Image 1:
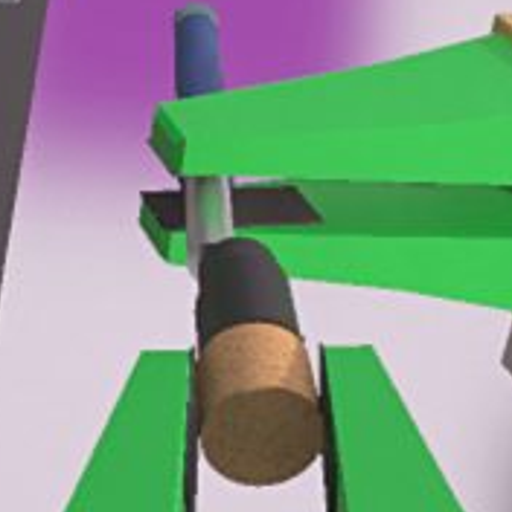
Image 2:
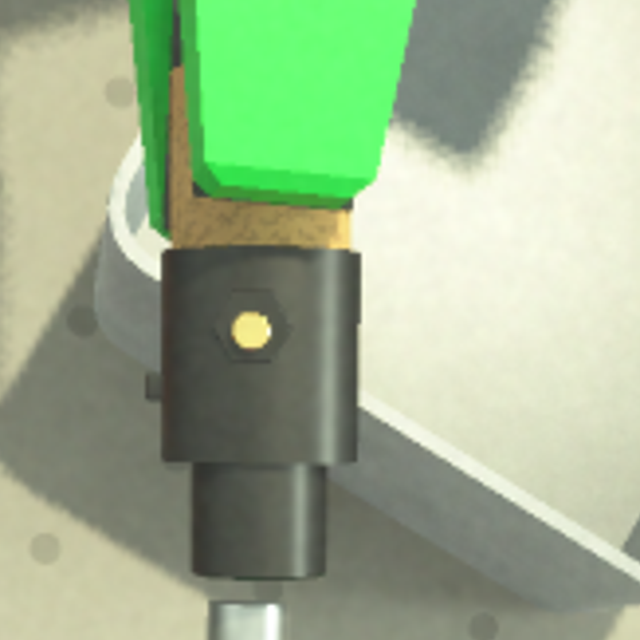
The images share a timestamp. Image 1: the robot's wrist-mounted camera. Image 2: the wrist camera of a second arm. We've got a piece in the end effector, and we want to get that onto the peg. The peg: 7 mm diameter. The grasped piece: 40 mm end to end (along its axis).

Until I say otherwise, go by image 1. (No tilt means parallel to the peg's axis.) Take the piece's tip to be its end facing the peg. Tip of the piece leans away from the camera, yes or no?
No

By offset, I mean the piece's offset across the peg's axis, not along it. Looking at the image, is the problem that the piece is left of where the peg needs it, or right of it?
It's right of it.

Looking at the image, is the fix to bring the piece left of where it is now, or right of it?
The fix is to bring it left.
